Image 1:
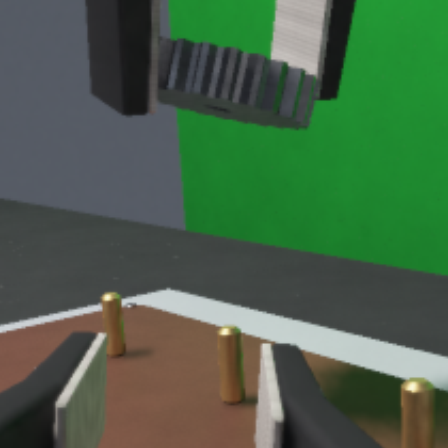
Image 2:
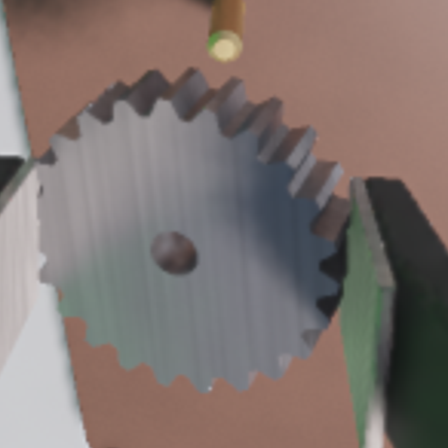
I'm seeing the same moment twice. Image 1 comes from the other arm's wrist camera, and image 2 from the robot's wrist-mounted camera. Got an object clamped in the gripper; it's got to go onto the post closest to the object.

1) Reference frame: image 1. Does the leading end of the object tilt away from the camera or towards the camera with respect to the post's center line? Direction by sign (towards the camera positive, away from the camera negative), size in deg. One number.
7
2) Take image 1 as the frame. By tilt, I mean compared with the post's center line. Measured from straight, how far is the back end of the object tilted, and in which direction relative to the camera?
7°, away from the camera
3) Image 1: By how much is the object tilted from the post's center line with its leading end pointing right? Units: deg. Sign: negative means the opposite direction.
-16
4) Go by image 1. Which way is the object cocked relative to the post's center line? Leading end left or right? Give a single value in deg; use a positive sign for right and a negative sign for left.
-16
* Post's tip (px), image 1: [228, 326]
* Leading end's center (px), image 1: [217, 108]
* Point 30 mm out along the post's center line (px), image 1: [220, 195]
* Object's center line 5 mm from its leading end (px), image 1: [222, 85]
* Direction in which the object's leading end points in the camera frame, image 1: [-0.21, 0.97, 0.14]
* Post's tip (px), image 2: [224, 49]
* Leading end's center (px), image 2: [202, 215]
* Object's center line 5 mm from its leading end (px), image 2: [188, 234]
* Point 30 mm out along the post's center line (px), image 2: [214, 142]
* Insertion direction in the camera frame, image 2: [0.06, -0.49, 0.87]
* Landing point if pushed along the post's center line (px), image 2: [220, 49]
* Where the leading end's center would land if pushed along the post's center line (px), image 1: [231, 326]
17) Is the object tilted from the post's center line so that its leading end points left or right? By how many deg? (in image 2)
17° right
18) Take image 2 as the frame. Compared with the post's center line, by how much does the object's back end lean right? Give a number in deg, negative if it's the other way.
-17
